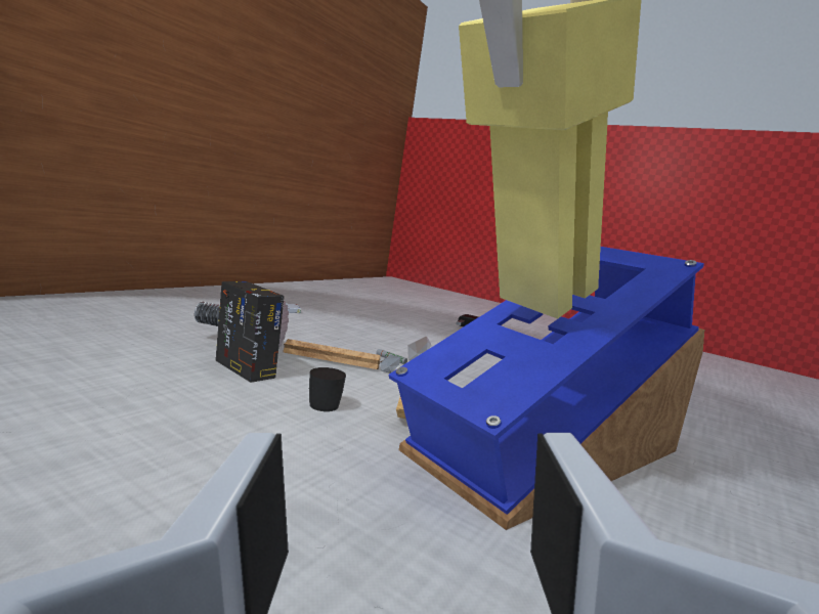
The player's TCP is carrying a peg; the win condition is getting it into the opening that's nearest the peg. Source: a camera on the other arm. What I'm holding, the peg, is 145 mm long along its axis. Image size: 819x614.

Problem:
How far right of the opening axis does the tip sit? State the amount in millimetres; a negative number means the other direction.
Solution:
3.0
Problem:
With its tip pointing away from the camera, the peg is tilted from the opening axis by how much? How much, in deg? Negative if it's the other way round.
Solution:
3
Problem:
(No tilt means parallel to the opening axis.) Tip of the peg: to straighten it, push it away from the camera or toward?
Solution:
Toward
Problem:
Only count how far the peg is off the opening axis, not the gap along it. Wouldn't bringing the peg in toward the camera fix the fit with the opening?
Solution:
Yes
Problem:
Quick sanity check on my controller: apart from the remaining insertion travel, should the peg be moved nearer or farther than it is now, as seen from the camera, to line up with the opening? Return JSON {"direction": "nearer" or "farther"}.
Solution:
{"direction": "nearer"}
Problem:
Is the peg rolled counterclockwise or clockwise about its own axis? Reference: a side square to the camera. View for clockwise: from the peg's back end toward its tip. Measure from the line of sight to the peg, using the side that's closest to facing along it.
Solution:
clockwise
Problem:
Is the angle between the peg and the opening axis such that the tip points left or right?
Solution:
left
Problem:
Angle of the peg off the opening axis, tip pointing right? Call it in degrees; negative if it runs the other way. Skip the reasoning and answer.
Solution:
-4
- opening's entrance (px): (545, 318)
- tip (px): (548, 293)
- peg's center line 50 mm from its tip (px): (548, 212)
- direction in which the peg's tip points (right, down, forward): [0.14, 0.85, 0.51]
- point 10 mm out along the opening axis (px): (543, 303)
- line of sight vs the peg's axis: 60 degrees
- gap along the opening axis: 12.2 mm
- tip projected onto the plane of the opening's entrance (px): (549, 311)
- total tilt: 5 degrees
